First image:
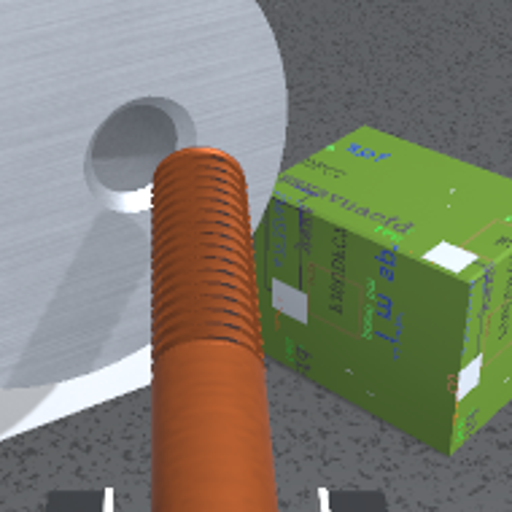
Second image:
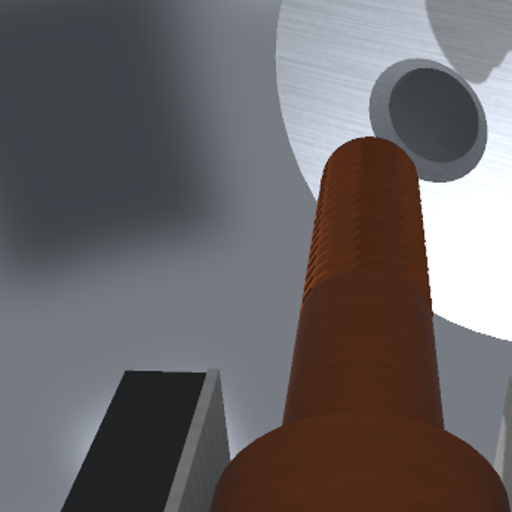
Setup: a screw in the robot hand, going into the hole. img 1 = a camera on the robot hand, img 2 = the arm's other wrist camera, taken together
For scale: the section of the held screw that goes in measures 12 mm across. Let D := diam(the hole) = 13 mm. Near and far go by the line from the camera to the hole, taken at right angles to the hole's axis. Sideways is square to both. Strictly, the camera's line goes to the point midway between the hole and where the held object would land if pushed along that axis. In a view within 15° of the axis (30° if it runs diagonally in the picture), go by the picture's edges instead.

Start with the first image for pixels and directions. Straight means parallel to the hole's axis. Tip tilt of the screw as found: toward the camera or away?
As found, the tip is tilted 10° away from the camera.
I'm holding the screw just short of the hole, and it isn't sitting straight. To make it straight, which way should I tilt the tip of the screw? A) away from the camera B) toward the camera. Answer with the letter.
B
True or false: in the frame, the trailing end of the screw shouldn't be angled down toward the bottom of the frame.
True
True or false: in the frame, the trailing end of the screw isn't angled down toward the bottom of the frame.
False
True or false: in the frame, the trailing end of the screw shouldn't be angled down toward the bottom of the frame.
True
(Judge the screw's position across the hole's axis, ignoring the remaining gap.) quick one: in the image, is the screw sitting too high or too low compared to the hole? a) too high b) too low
a
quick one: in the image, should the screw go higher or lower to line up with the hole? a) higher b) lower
b
